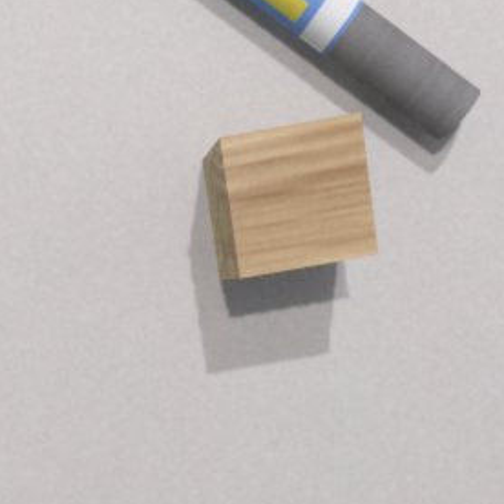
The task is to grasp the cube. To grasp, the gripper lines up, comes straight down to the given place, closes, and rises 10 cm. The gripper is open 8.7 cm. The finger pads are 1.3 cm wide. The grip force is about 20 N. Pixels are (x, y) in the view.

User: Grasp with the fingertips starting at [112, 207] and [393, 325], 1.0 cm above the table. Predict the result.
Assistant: It slips out as the fingers close.
